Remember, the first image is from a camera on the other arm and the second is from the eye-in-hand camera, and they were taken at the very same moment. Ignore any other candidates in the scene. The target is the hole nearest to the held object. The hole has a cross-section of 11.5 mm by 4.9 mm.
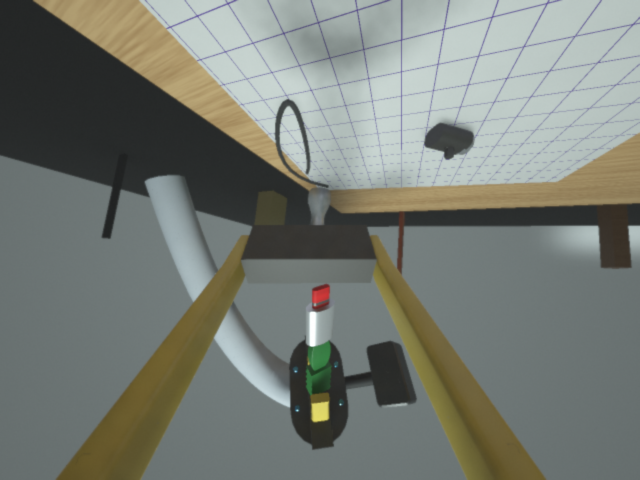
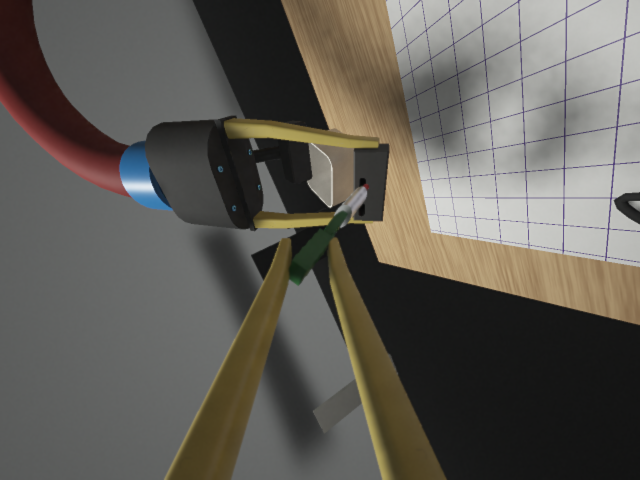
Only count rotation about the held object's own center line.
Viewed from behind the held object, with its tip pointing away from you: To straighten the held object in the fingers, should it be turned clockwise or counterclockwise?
Counterclockwise
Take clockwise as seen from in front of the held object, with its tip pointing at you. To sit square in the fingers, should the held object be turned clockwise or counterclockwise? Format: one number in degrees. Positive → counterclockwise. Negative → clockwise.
-21.5
